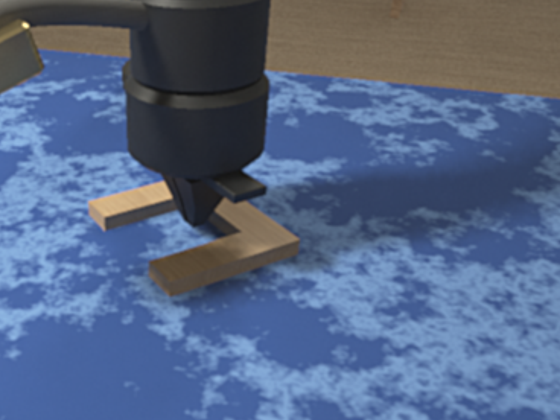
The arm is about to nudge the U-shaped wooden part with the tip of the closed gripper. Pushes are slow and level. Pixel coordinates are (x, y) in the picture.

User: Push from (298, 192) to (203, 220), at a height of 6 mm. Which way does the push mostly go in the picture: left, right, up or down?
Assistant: left

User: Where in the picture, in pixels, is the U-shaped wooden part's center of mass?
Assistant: (199, 223)

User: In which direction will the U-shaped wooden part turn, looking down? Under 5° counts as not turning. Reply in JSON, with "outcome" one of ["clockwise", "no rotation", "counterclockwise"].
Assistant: {"outcome": "no rotation"}
